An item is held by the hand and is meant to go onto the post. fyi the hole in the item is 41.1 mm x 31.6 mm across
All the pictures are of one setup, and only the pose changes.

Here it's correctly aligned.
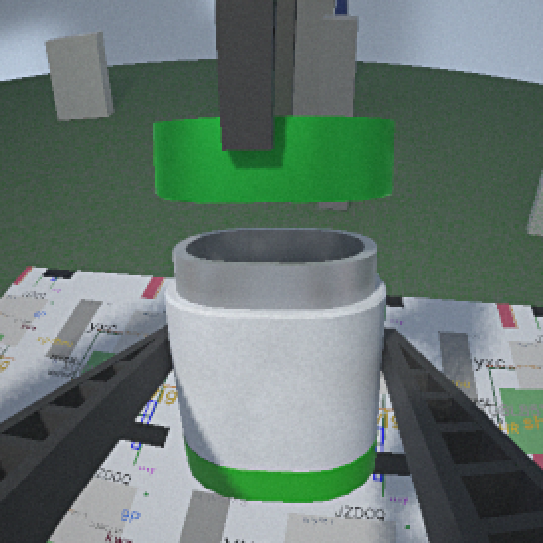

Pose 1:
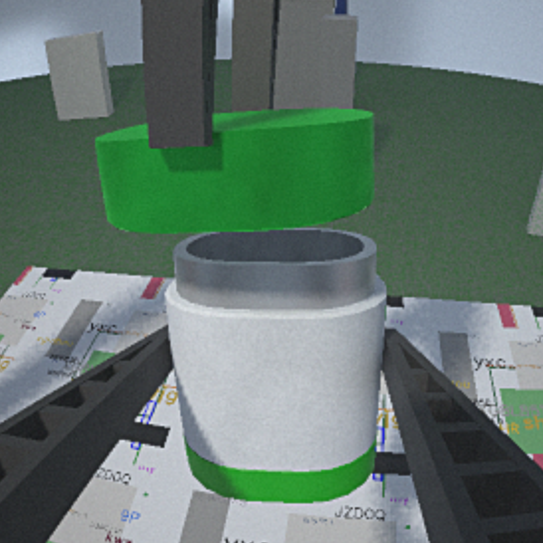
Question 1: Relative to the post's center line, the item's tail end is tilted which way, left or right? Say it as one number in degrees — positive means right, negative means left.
-4
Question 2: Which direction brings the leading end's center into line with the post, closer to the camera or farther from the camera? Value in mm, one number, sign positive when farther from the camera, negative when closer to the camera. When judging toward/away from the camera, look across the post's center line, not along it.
+10.9
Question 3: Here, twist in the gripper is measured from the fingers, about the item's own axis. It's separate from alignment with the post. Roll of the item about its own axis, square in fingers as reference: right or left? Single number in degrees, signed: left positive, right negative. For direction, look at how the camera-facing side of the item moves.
0
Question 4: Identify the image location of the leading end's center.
x=239, y=198
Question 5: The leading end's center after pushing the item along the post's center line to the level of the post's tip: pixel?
x=241, y=259

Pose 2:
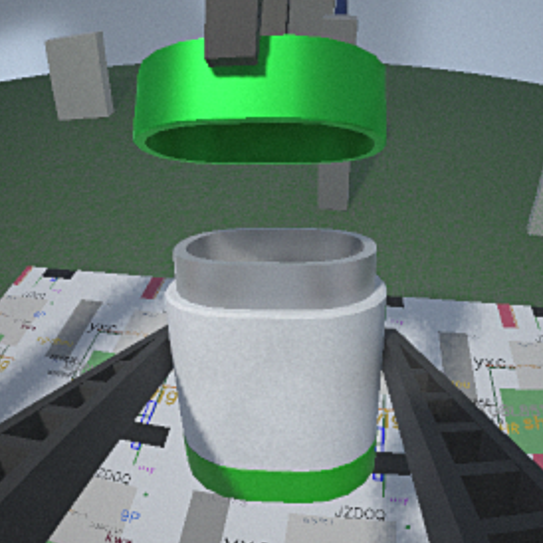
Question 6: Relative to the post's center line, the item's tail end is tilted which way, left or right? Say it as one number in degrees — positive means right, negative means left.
+2
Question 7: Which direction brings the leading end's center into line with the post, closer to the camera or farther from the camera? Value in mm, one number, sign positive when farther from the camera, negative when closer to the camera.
+4.6
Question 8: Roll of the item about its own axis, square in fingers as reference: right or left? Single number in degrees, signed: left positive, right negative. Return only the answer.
-2
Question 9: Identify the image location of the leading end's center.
x=259, y=146
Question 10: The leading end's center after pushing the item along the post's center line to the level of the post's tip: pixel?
x=261, y=249

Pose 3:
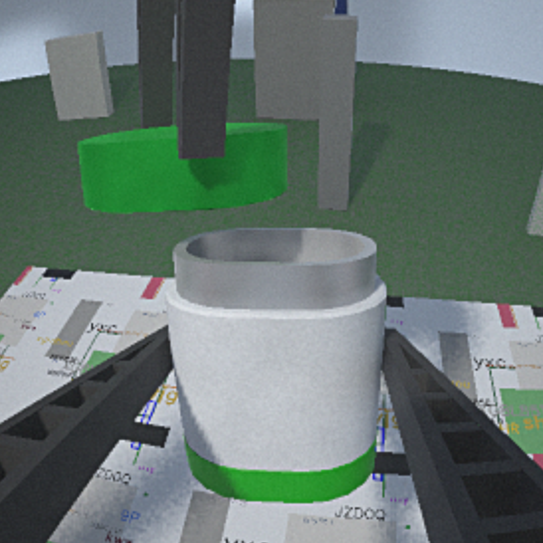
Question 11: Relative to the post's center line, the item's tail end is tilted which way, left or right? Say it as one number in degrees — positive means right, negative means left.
-1
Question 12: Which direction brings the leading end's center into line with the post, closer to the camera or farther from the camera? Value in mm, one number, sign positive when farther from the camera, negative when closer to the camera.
-14.2
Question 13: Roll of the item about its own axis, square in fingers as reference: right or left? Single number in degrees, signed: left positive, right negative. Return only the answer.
+30
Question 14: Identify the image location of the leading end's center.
x=185, y=191
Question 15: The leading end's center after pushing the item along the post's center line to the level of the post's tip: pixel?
x=187, y=232

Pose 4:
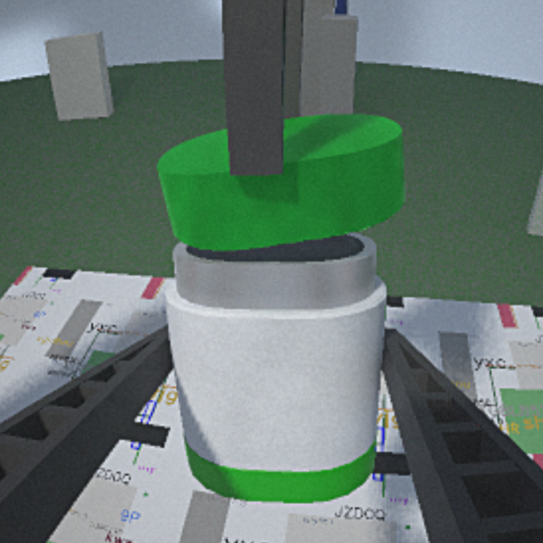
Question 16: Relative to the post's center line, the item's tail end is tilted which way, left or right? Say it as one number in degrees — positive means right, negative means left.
-8
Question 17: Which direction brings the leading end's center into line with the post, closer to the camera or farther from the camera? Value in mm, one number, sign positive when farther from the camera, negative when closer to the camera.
-0.6
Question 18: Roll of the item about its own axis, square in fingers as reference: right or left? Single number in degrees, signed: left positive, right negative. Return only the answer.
-6
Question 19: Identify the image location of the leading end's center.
x=287, y=204
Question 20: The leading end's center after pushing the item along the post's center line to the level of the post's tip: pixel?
x=288, y=242

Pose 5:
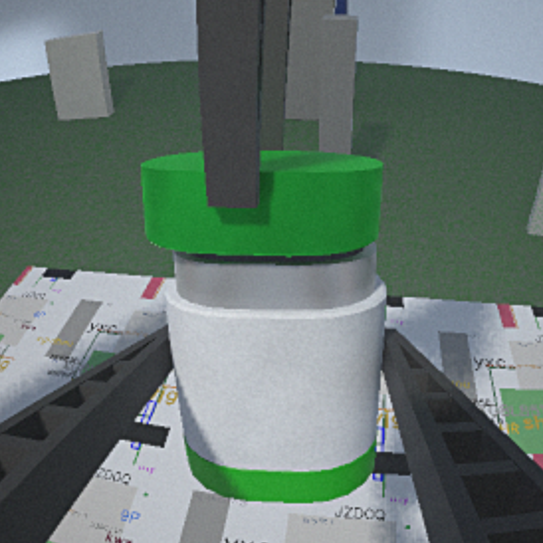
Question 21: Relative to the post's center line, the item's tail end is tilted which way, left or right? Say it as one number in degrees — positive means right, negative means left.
+1
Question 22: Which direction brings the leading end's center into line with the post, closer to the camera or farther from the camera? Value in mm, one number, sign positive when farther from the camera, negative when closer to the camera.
+0.2
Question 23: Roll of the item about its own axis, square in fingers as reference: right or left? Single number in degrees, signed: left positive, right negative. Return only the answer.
0
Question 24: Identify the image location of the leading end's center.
x=262, y=227
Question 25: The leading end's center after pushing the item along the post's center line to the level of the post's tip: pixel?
x=262, y=244
